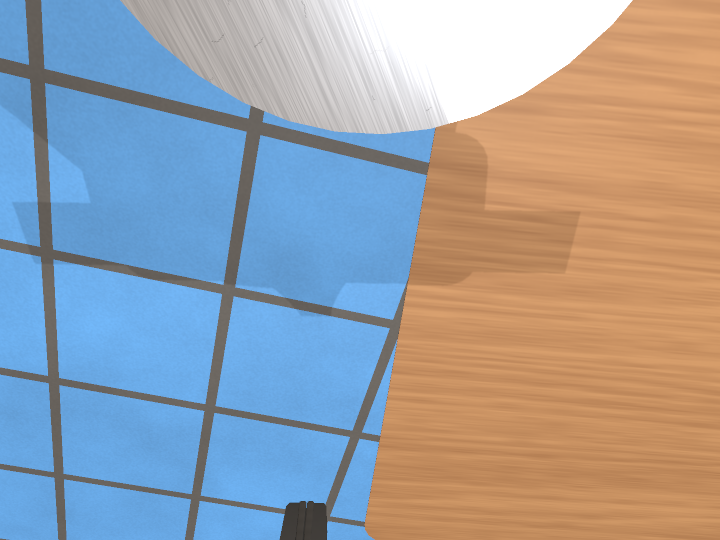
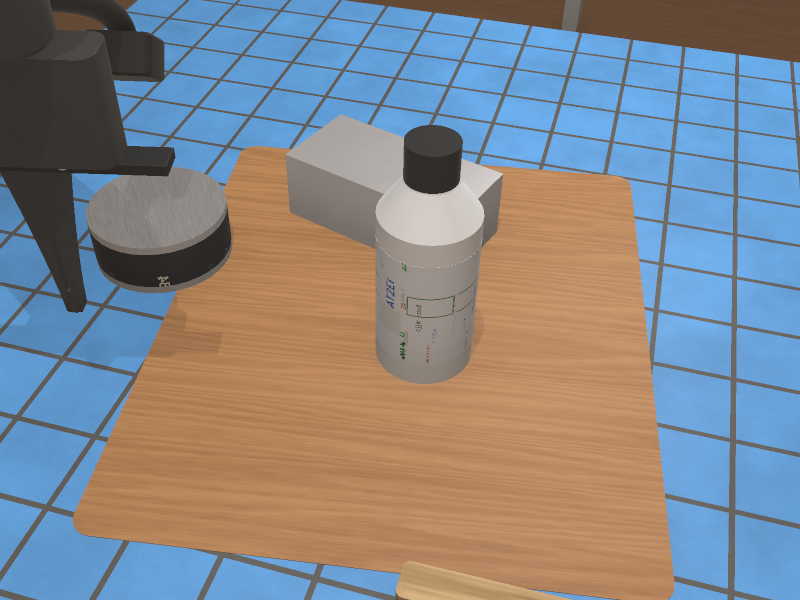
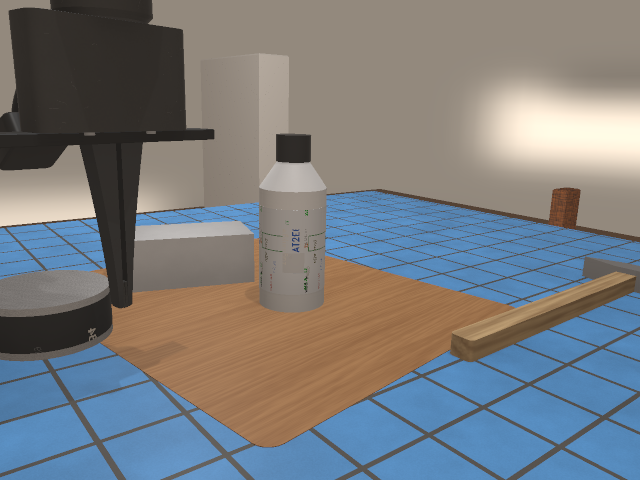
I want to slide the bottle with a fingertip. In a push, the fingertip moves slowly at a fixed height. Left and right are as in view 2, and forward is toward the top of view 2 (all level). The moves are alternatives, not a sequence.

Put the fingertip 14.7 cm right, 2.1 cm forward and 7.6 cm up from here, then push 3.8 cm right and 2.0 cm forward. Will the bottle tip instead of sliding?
Yes

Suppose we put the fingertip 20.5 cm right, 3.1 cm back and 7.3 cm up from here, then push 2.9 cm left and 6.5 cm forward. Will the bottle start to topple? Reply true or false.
true

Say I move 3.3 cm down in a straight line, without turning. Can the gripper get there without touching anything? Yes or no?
Yes

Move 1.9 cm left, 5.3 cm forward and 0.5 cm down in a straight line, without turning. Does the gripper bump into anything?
No

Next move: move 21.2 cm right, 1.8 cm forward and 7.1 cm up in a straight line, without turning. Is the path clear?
No
